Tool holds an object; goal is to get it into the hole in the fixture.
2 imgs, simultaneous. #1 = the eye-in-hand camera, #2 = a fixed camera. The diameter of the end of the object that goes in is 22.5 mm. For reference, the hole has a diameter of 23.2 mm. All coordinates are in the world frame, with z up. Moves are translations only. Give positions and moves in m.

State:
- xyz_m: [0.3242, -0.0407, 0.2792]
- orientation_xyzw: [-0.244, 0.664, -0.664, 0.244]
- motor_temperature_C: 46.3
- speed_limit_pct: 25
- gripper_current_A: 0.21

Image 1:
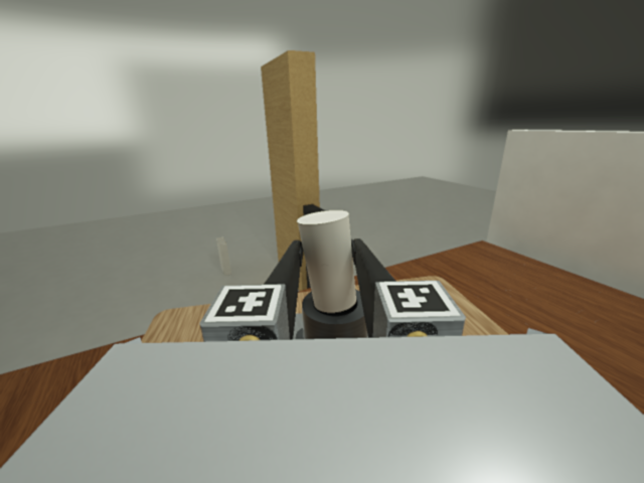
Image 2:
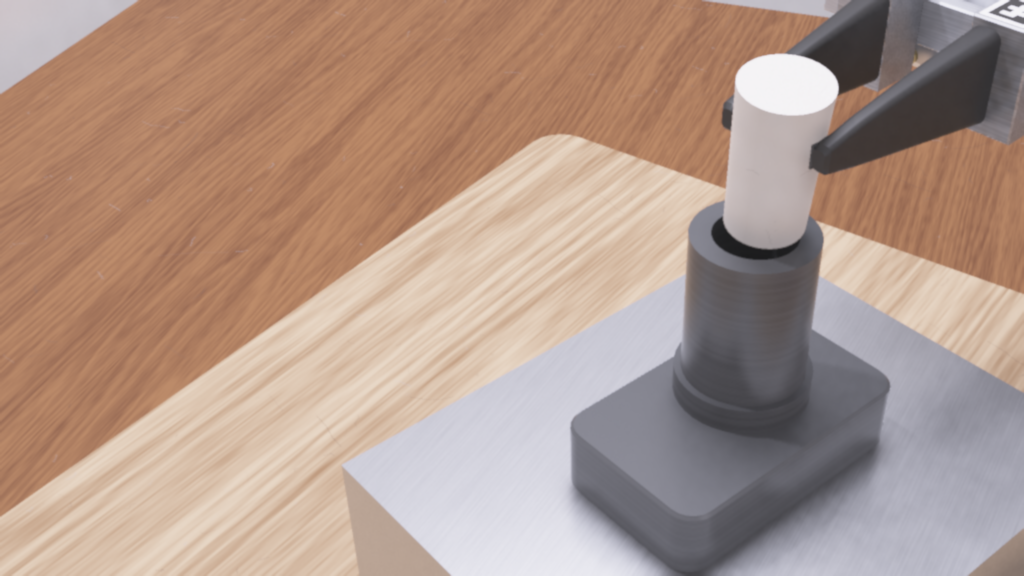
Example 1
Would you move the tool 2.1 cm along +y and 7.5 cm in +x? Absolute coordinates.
[0.3992, -0.0197, 0.2792]
